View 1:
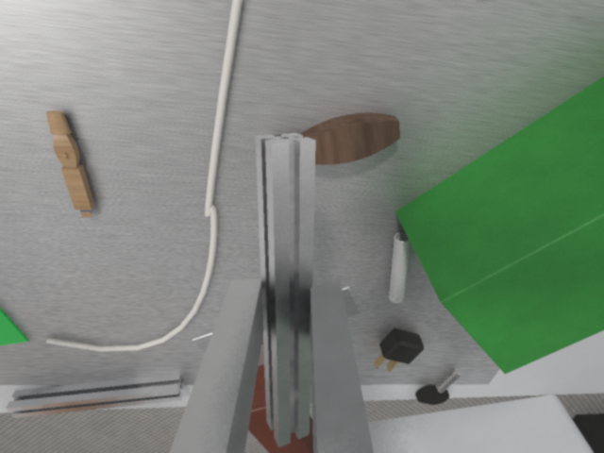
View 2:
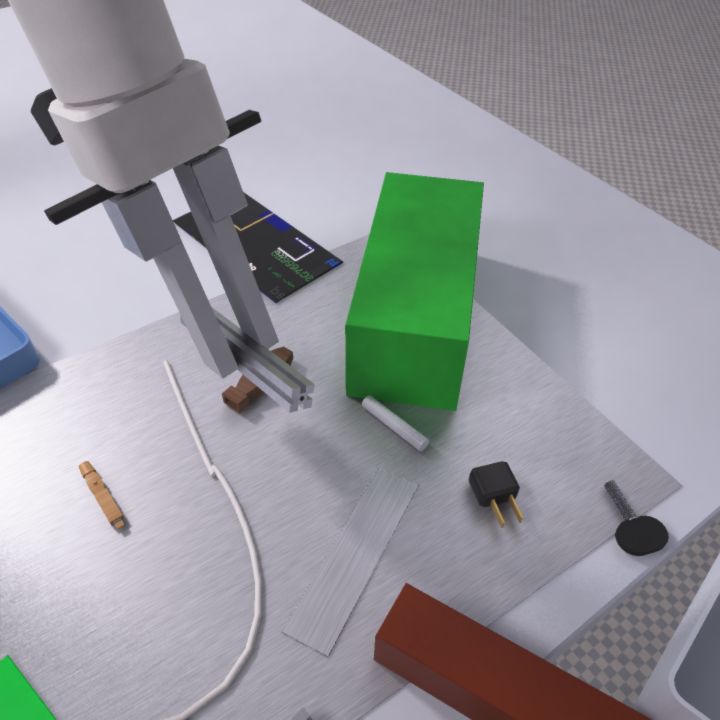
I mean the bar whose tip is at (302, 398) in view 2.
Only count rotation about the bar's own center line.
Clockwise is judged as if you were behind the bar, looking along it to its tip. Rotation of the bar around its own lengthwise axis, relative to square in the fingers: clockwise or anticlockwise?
anticlockwise
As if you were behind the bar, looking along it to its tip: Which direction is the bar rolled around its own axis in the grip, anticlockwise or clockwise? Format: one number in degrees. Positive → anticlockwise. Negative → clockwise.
26
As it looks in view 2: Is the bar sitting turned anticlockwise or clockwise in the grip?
clockwise
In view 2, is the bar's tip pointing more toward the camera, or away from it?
toward
